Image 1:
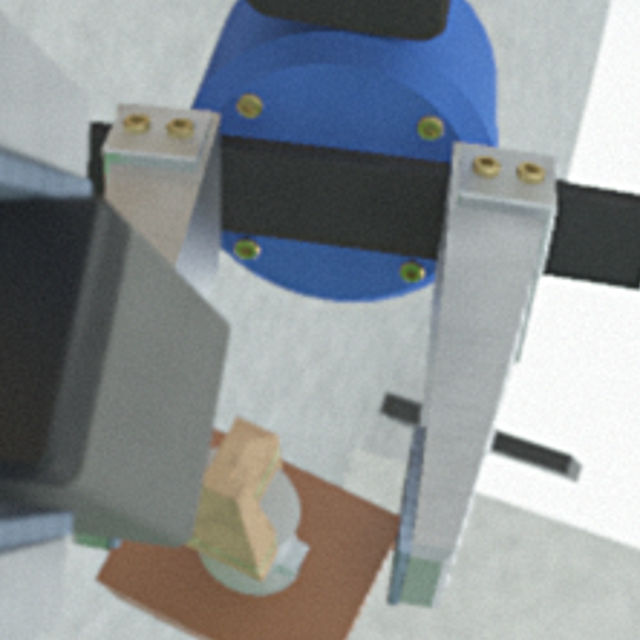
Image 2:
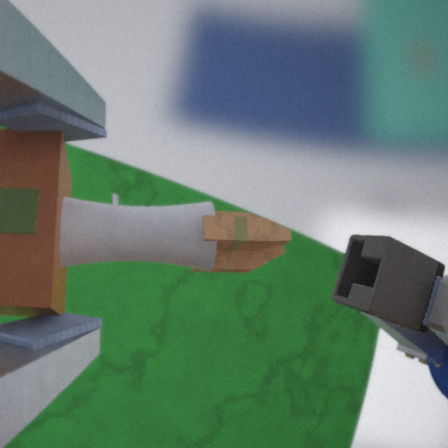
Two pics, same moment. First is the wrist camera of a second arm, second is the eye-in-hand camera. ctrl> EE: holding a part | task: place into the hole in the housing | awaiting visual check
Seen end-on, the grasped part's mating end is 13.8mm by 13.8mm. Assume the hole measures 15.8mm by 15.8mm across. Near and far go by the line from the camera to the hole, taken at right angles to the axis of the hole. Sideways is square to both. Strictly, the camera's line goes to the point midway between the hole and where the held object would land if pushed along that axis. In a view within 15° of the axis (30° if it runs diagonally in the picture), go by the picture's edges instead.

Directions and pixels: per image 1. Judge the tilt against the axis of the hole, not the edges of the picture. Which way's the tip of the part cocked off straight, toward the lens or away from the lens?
Toward
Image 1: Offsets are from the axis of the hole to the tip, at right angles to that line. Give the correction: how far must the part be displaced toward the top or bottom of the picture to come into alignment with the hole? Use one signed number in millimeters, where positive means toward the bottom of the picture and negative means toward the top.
+3.2 mm
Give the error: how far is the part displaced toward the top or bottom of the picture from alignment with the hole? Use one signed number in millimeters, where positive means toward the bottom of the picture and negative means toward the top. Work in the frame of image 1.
-3.2 mm
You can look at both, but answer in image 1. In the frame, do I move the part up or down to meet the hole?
down
